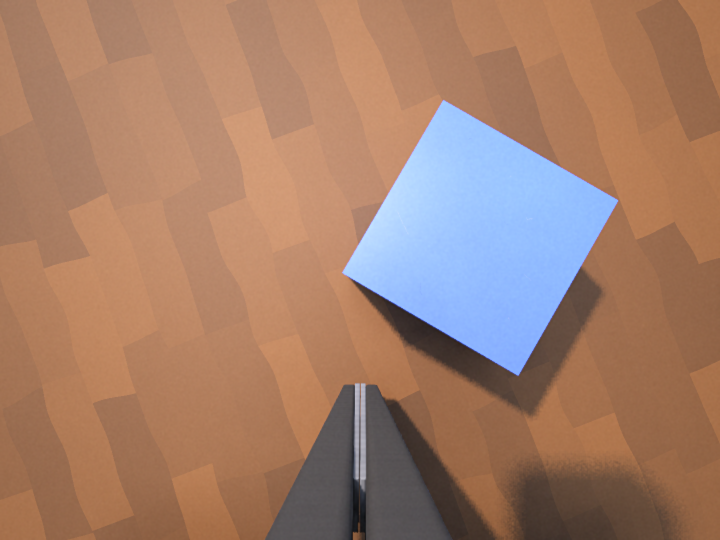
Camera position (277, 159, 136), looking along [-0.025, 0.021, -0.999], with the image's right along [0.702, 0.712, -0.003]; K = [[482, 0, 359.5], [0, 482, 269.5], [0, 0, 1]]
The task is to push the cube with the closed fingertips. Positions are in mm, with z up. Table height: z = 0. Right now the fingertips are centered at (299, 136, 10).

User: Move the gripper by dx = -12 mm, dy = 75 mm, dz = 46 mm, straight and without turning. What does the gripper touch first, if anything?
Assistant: The cube
